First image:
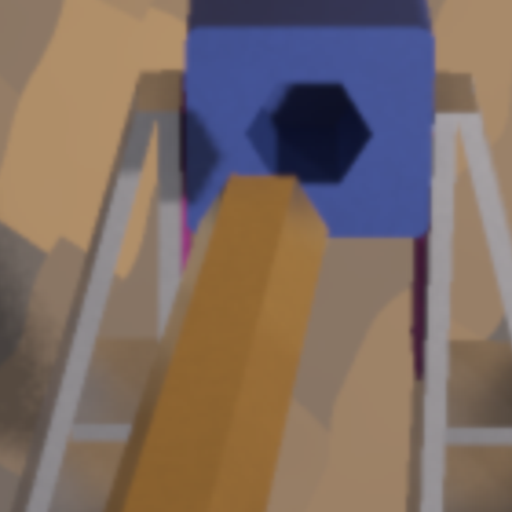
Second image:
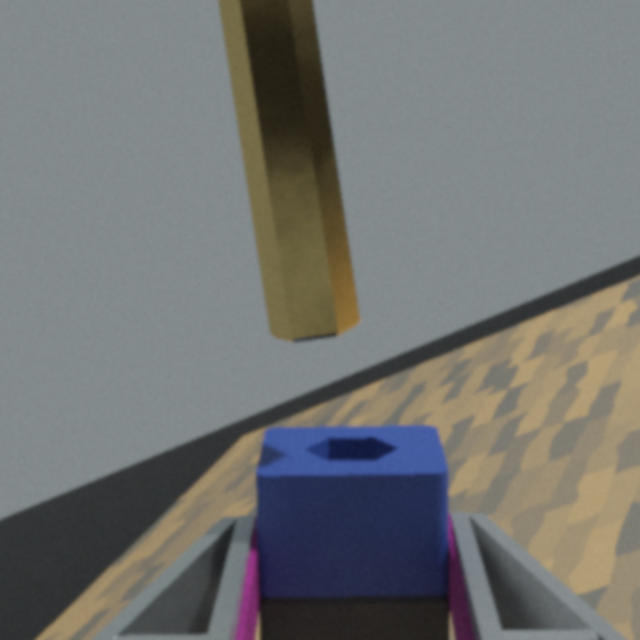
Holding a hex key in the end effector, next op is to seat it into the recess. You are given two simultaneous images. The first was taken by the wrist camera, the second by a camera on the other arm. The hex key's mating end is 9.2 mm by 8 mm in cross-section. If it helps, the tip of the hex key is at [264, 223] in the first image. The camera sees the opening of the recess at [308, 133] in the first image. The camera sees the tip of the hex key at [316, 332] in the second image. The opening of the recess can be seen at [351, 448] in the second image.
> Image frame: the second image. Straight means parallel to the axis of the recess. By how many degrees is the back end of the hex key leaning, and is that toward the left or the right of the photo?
7.4°, toward the left.
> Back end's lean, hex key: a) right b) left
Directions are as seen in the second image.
b
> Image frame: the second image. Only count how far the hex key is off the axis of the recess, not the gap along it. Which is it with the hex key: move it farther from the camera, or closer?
Move it farther from the camera, 1.3 mm.
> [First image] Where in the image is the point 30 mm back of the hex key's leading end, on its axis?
[201, 452]
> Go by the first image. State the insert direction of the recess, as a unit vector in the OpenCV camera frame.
[0.02, -0.34, 0.94]
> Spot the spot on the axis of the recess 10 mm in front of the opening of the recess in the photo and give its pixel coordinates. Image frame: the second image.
[350, 353]
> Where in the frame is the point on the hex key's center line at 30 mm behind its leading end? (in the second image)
[271, 36]
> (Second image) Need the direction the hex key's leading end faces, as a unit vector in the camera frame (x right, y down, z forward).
[0.15, 0.98, 0.10]
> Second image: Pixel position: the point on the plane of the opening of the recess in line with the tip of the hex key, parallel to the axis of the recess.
[318, 453]
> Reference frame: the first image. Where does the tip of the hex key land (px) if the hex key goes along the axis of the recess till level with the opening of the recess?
[264, 150]
